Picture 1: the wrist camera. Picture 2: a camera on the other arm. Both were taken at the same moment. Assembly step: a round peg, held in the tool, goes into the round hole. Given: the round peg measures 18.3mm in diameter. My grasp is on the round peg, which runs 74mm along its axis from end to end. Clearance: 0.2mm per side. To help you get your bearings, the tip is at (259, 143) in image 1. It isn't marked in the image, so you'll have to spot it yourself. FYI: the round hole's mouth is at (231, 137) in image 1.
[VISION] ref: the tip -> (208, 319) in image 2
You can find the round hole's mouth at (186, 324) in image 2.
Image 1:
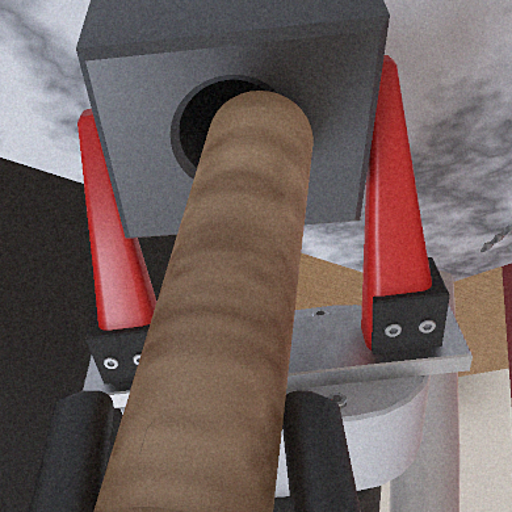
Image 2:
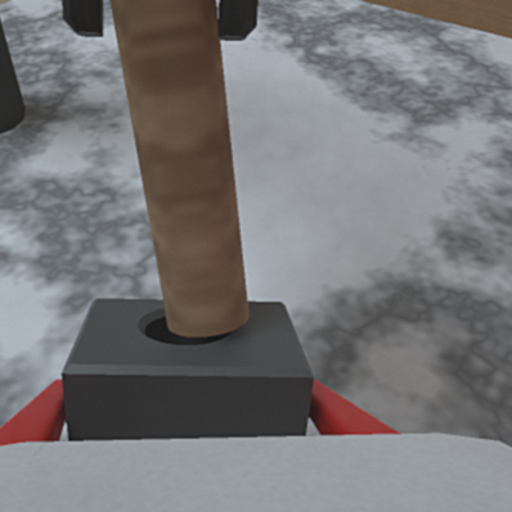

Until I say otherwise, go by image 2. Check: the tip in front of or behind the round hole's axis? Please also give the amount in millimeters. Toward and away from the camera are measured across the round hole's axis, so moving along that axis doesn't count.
0.5 mm in front
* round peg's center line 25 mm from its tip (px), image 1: (241, 236)
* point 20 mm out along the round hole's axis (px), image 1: (233, 208)
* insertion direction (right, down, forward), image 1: [0.01, -0.81, 0.59]
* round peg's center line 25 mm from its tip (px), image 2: (192, 206)
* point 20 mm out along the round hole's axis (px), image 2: (187, 236)
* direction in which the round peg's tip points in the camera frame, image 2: [0.13, 0.88, 0.45]
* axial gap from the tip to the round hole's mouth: 1.6 mm
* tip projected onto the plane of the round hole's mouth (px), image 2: (207, 325)
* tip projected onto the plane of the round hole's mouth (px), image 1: (259, 138)
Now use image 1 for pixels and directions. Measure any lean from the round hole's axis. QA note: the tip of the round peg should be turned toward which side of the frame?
Left
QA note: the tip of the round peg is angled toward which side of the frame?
Right
